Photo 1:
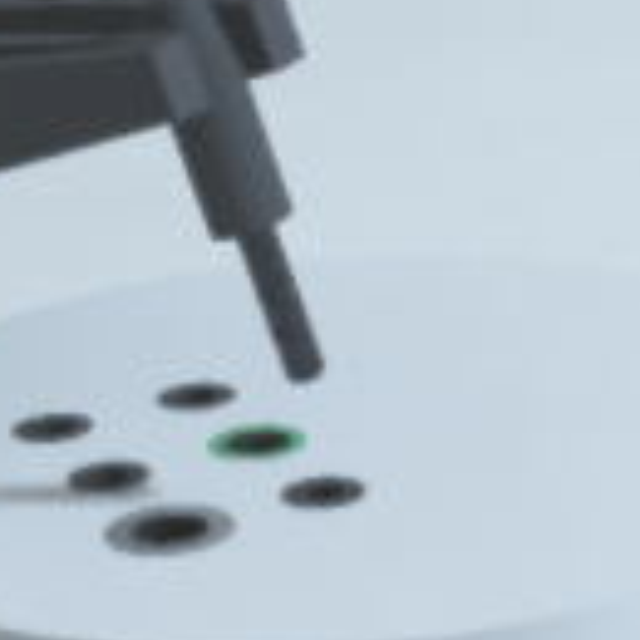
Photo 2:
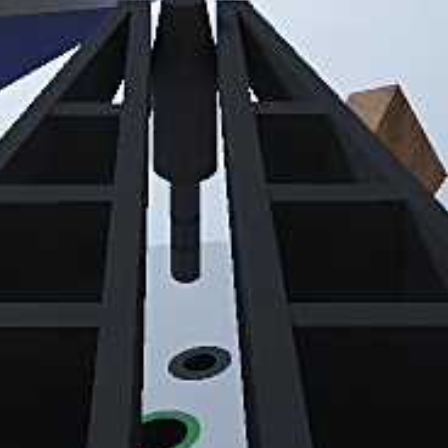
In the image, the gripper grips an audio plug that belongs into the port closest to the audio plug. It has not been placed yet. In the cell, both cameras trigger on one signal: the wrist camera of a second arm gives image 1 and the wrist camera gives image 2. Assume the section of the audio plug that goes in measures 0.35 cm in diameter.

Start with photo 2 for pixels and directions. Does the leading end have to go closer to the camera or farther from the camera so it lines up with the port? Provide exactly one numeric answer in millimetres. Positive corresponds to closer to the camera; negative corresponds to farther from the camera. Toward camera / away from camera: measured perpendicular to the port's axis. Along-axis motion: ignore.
-1
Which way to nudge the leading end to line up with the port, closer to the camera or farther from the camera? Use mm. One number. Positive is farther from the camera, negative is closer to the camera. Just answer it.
+1
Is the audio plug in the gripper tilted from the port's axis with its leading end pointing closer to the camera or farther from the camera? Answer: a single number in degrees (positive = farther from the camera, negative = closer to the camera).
+13.5
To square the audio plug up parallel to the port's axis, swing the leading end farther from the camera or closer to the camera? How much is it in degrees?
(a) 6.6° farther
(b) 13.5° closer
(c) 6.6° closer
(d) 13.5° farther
b
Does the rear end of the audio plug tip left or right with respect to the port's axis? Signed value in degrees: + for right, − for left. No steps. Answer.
+7.8
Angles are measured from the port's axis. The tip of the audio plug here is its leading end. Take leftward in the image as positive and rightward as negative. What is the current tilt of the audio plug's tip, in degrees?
7.8°
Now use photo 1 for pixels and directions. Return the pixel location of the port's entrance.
[323, 493]
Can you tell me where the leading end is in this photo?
[308, 378]
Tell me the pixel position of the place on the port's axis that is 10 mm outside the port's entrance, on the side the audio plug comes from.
[315, 382]
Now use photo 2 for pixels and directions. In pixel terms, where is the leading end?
[186, 276]
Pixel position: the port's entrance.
[199, 363]
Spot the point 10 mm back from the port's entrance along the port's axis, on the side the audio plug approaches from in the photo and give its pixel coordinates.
[185, 276]
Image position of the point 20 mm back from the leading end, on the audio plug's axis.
[184, 116]
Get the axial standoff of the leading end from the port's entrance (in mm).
10
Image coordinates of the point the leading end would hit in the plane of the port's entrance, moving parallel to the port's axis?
[200, 366]
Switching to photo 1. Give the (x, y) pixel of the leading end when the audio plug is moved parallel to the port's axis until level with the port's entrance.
[316, 491]
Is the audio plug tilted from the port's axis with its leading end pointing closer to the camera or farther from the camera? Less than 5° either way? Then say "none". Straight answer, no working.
none
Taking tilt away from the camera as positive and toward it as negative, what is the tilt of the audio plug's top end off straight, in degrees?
+3.9°
